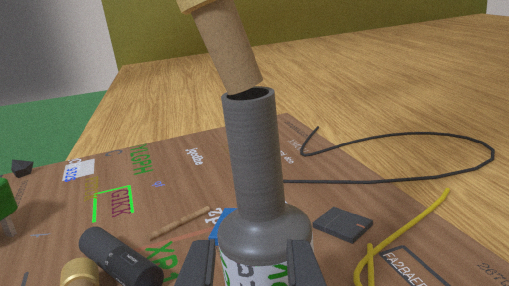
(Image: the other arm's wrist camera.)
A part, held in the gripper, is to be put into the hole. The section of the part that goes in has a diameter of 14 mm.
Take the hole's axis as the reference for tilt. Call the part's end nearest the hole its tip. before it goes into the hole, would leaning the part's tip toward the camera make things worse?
yes
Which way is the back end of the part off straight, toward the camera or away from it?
Away from the camera, by 5°.
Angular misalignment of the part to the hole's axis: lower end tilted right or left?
right
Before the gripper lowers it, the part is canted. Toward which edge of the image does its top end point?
Left
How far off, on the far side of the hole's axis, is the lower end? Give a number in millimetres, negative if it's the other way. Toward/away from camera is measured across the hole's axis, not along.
2
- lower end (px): (245, 86)
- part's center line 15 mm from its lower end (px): (228, 45)
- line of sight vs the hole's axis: 74 degrees
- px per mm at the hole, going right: 2.9
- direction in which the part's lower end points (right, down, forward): [0.38, 0.88, 0.29]
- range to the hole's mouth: 14.2 cm
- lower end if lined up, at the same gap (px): (247, 88)
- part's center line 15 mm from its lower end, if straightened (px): (240, 42)
